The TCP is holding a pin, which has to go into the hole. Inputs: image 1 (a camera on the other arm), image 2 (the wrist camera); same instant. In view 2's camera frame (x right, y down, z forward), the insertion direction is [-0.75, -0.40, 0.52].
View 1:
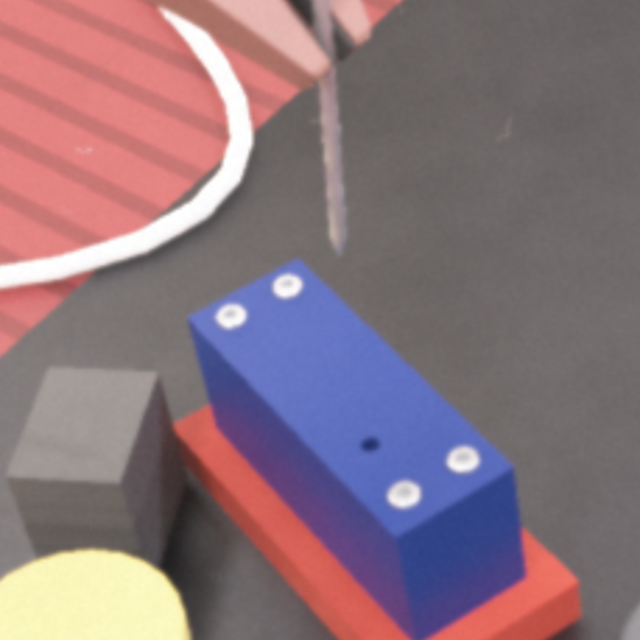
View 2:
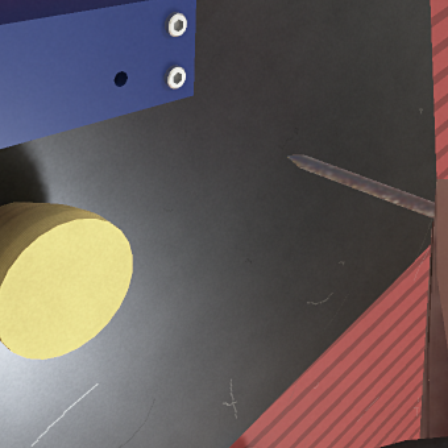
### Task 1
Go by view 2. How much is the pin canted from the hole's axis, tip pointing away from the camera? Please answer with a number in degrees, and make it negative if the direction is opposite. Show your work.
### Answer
If it were straight, the pin would be seen about 53° from end-on
It's seen about 48° from end-on
Its tail end leans 53 - 48 = 5° toward the camera, so its tip points away from the camera
Final answer: 5

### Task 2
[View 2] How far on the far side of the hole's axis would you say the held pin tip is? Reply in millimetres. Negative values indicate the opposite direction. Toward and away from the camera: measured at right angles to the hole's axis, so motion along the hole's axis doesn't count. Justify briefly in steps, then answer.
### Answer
View 2: tip at (287, 156), hole at (120, 79)
View 1: tip at (339, 255), hole at (370, 444)
Let g be the gap along the axis, d the offset away from view 2's camera, and s the offset downward in view 2
s ≈ -1.1 mm
In view 2 it looks 29.1 mm out along the axis: 0.66 g + 0.75 d = 29.1
In view 1 it looks 26.5 mm out along the axis: 0.69 g - 0.72 d + 0.1 s = 26.5
Solving: g = 41.2 mm, d = 2.5 mm
Final answer: 2.5

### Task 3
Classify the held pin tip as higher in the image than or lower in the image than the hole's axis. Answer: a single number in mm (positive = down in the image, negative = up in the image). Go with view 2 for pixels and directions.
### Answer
-1.1

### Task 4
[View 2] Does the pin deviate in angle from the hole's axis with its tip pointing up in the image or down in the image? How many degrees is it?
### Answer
5° down
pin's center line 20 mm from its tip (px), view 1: (331, 134)
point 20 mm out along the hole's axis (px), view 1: (352, 352)
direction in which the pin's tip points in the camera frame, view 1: [0.00, 0.74, 0.67]
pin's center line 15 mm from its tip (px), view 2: (355, 181)
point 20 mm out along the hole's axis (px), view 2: (190, 114)
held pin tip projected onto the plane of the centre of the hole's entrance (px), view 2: (132, 78)
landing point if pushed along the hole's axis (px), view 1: (377, 455)

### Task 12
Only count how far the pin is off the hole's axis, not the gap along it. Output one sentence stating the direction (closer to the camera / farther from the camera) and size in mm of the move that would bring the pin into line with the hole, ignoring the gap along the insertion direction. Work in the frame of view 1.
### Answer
Move it 2.6 mm farther from the camera.
